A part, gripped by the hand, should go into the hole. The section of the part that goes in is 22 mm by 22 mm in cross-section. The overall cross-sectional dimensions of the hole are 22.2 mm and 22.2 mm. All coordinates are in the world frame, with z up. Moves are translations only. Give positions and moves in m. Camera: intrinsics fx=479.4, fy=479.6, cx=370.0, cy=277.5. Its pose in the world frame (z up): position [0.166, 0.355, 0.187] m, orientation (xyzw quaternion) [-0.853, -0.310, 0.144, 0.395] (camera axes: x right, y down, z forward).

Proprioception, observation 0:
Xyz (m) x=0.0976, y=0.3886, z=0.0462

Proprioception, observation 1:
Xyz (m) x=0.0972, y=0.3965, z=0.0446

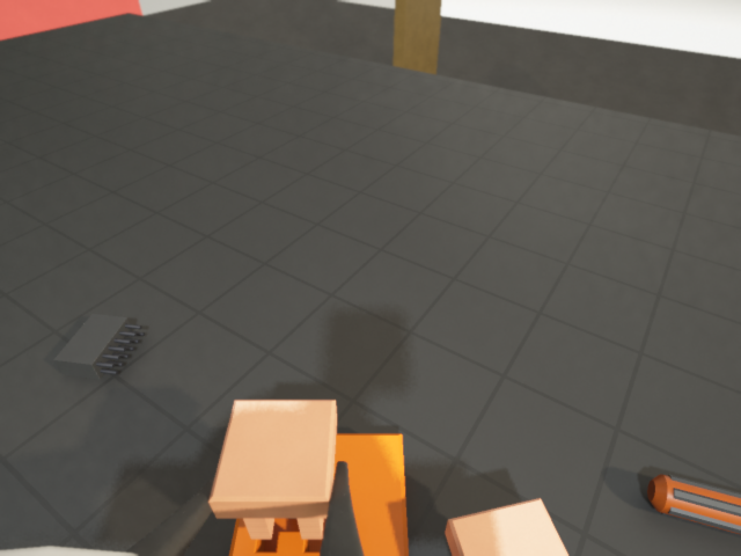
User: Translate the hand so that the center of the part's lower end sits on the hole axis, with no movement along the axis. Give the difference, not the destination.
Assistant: x=0.0001, y=-0.0001, z=0.0000
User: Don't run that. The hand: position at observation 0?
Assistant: x=0.0976, y=0.3886, z=0.0462
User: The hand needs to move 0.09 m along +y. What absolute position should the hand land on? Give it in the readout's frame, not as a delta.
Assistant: x=0.0972, y=0.4865, z=0.0446
